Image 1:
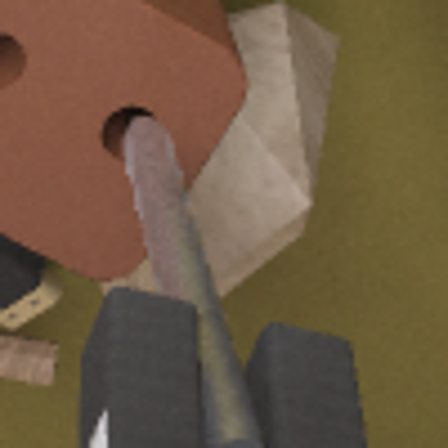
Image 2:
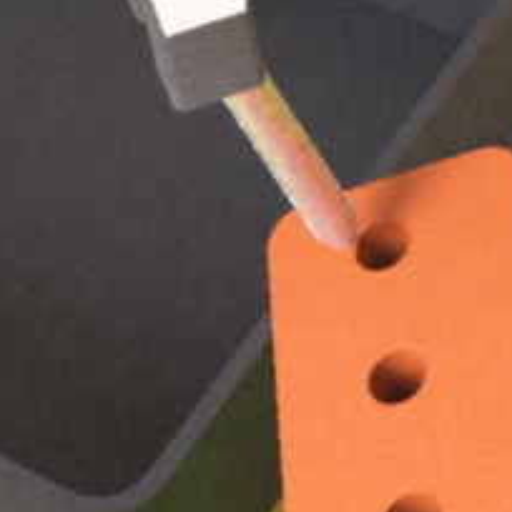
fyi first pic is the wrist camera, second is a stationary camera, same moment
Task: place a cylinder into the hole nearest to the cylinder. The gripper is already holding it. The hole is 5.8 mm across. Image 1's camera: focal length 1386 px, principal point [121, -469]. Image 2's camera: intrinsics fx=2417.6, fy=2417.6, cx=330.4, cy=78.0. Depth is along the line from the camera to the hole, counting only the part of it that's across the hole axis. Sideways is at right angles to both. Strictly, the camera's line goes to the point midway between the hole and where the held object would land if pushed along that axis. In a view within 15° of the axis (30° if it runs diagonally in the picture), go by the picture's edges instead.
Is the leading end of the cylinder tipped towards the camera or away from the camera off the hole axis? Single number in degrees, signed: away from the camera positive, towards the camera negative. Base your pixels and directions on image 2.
-2.9
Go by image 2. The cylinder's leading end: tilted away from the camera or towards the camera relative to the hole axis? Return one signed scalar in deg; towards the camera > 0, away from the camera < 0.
2.9
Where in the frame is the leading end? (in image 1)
[142, 127]
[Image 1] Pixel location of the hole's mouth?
[131, 134]
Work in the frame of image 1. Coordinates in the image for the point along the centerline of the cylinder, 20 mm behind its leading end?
[179, 262]
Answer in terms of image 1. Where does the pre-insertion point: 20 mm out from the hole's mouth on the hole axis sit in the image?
[153, 262]
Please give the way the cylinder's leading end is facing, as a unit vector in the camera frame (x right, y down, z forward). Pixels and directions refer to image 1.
[-0.14, -0.12, 0.98]
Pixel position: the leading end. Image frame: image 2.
[345, 239]
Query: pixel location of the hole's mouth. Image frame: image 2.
[382, 245]
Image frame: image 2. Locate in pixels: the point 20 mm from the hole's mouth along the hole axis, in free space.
[302, 124]
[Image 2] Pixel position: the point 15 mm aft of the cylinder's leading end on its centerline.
[282, 143]
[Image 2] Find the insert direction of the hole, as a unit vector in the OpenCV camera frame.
[0.38, 0.60, 0.71]
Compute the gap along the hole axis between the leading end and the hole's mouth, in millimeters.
3.4
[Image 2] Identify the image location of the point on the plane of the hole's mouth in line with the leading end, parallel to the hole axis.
[358, 258]
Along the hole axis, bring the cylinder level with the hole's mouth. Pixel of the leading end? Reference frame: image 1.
[138, 109]
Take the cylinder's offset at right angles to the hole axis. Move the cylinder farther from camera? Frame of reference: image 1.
Yes
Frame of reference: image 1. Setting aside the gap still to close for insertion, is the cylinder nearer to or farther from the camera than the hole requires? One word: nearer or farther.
nearer
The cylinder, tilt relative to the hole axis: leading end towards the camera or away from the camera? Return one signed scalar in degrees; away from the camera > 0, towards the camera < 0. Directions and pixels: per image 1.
-1.3
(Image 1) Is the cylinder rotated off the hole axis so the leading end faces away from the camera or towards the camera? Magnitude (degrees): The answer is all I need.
1.3 degrees towards
